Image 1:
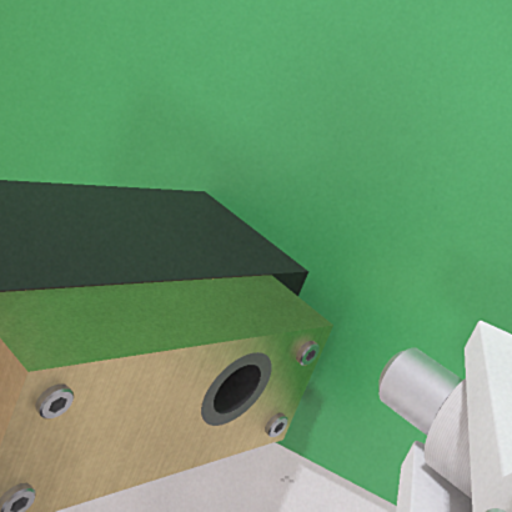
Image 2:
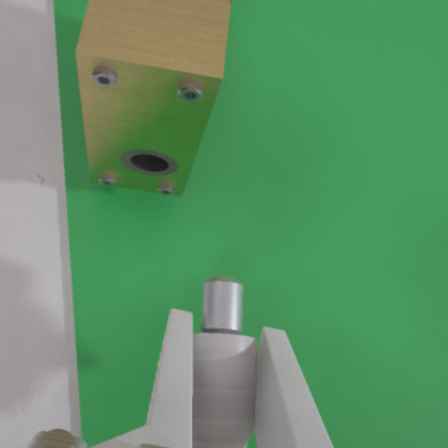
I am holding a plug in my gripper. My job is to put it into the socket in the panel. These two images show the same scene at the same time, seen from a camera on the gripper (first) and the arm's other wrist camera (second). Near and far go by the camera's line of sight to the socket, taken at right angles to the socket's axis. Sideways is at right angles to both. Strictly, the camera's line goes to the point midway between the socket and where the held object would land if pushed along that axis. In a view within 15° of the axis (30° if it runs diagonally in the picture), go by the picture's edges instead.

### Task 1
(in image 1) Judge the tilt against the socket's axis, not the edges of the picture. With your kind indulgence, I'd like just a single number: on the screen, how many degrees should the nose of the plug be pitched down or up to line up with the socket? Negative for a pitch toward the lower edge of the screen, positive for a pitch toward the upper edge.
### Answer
+3°
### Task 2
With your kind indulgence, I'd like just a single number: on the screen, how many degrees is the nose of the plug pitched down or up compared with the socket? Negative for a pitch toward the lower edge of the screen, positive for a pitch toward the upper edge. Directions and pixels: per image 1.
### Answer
-3°
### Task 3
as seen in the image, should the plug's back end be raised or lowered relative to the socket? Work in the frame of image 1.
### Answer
it should be lowered.
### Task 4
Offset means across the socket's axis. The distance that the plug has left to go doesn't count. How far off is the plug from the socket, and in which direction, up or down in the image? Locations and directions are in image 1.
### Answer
19.6 mm up
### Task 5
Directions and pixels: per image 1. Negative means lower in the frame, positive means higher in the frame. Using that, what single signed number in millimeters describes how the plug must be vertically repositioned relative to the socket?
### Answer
-19.6 mm
